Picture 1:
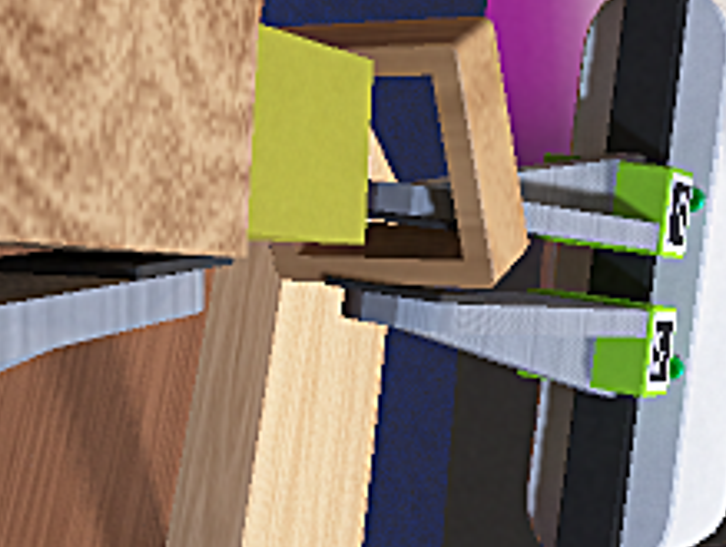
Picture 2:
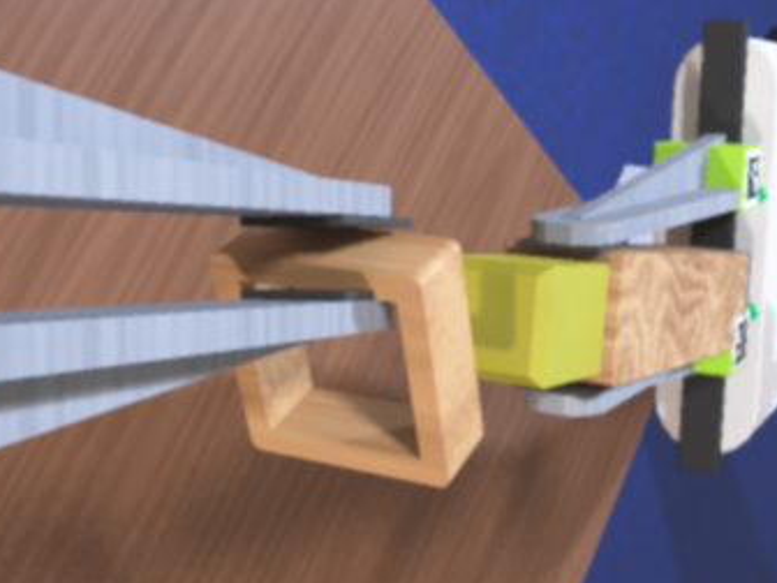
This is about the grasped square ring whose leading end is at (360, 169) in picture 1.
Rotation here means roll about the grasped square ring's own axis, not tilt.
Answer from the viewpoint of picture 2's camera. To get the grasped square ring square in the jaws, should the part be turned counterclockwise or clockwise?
Counterclockwise
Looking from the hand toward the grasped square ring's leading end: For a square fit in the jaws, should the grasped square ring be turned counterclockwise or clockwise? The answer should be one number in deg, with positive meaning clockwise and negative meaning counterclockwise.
-7
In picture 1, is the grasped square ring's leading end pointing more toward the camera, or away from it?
Toward
